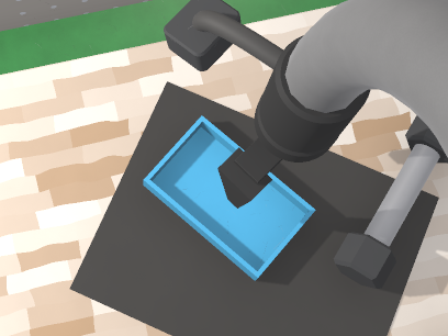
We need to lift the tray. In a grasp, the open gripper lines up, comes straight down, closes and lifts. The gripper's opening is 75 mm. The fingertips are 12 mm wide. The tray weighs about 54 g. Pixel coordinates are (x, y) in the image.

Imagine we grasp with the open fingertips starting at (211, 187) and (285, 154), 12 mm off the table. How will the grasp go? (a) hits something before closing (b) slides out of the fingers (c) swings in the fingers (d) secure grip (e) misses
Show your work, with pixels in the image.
Way in: clear.
The fingers overlap it by 8 mm from their tips.
Width at the pads: 9 mm
Once gripped, the pads press on it head-on.
Weight: about 54 g
Center of mass: (227, 198), 38 mm horizontally from the middle of where it's gripped
The pads can hold that.
Answer: d
